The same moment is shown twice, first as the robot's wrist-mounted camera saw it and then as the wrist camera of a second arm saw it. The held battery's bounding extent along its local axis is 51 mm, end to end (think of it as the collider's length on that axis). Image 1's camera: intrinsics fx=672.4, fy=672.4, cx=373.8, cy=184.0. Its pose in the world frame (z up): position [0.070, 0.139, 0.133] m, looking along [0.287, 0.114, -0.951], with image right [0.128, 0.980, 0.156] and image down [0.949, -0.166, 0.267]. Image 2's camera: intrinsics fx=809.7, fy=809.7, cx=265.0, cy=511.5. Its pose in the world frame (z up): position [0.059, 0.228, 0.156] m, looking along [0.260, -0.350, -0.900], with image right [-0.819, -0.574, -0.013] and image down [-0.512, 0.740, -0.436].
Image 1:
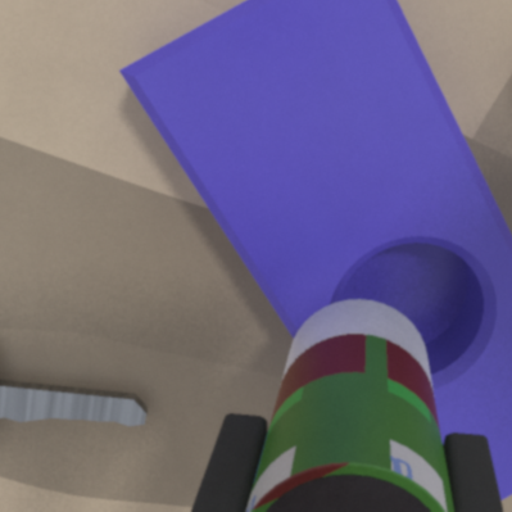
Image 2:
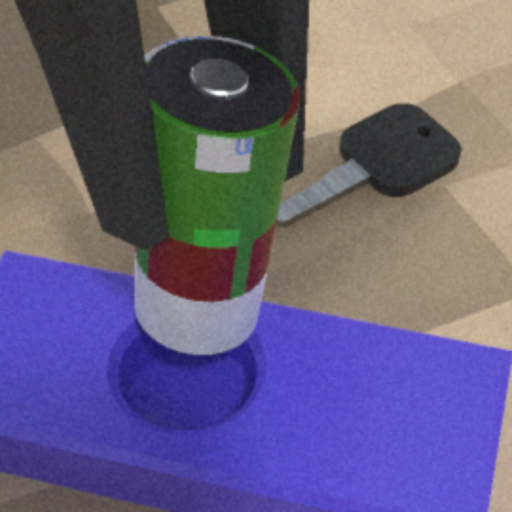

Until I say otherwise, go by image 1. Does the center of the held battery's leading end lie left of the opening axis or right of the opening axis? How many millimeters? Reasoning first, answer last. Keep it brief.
Tip at (358, 363), opening at (413, 317)
Gap along the axis ≈ 2.1 mm
Pushed straight in, it lands at (356, 358)
Its miss has a component of 67.3 px left
Scale that way ≈ 5.27 px/mm
Offset = 67.3 / 5.27 = 12.8 mm
So: 12.8 mm left
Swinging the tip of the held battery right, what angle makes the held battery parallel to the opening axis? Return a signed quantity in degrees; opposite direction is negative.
-7
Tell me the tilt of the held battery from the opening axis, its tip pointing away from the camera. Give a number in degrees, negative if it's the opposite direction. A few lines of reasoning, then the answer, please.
Tip at (358, 363)
30 mm back along its center line: (353, 460)
If it were straight, that would be at (385, 471)
The difference has a component of 19.7 px closer to the camera
At about 5.78 px/mm, that's 19.7 / 5.78 = 3.4 mm
Its tail end leans asin(3.4 / 30) = 7° that way, so its tip points farther from the camera
So: 7
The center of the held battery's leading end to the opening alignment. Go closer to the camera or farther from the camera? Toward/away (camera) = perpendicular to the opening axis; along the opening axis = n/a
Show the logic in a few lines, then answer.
Image 1: tip at (358, 363), opening at (413, 317)
Image 2: tip at (197, 307), opening at (186, 365)
Let g be the gap along the axis, d the offset away from image 1's camera, and s the offset to the right in image 1
s ≈ -12.8 mm
In image 1 it looks 3.3 mm out along the axis: 0.49 g + 0.87 d + 0.09 s = 3.3
In image 2 it looks 4.2 mm across the axis (right is positive): -0.82 d - 0.57 s = 4.2
Solving: g = 2.4 mm, d = 3.8 mm
So: closer
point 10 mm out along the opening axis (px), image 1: (425, 343)
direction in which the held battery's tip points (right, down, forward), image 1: [0.00, -0.20, 0.98]
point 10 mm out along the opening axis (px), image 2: (181, 334)
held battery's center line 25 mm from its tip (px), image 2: (206, 211)
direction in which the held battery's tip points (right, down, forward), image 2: [-0.14, 0.49, 0.86]
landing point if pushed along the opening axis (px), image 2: (197, 314)
